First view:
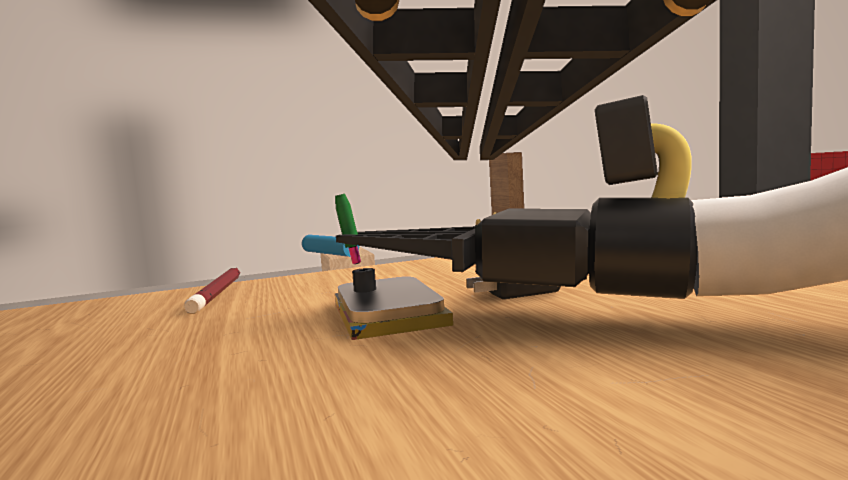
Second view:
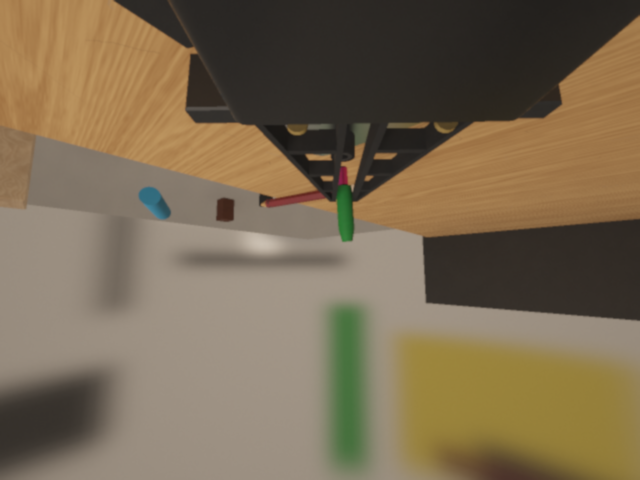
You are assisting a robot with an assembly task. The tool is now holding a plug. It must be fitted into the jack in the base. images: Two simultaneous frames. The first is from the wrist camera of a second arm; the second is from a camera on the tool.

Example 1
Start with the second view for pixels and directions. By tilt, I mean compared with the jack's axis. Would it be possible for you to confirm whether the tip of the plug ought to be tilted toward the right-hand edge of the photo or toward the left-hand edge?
It ought to be tilted toward the right-hand edge.
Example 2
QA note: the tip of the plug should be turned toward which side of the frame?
Right
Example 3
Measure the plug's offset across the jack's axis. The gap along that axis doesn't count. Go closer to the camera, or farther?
Closer.
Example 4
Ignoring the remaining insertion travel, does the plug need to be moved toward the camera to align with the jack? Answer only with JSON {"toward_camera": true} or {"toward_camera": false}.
{"toward_camera": true}
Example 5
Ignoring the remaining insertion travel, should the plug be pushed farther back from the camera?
No.
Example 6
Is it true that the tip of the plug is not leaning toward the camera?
No
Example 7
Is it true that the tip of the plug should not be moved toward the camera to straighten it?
Yes
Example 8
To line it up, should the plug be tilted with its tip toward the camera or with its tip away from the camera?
Tilt it 8° with its tip away from the camera.
